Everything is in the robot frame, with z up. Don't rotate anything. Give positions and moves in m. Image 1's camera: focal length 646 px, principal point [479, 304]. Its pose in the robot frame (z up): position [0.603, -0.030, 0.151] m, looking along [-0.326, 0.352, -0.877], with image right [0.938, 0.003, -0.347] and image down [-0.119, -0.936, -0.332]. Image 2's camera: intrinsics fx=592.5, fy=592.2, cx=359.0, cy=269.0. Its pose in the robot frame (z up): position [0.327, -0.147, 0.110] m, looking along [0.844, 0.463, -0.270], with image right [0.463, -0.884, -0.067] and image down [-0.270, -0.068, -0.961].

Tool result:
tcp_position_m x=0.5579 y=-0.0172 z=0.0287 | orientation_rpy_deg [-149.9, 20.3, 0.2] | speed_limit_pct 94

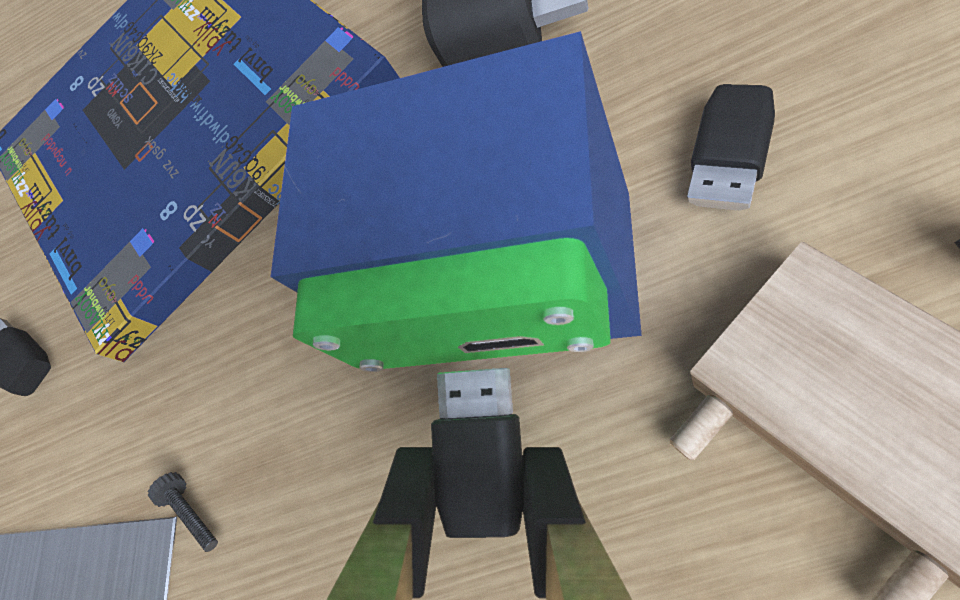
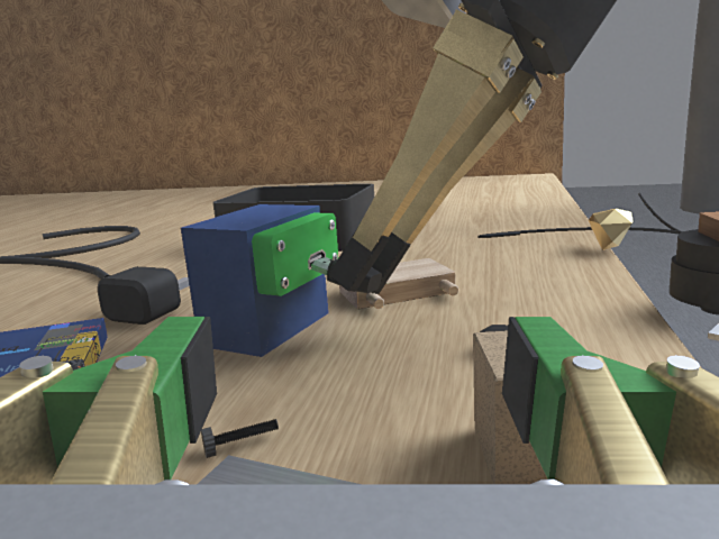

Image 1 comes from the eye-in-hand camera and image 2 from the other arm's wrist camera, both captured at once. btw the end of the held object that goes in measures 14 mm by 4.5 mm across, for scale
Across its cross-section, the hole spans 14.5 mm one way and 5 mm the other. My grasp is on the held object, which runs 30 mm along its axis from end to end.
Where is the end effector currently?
x=0.5579 y=-0.0172 z=0.0287

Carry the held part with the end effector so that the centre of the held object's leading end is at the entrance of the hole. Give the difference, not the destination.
x=0.0055 y=0.0047 z=0.0003

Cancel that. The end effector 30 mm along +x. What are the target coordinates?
x=0.5879 y=-0.0172 z=0.0287
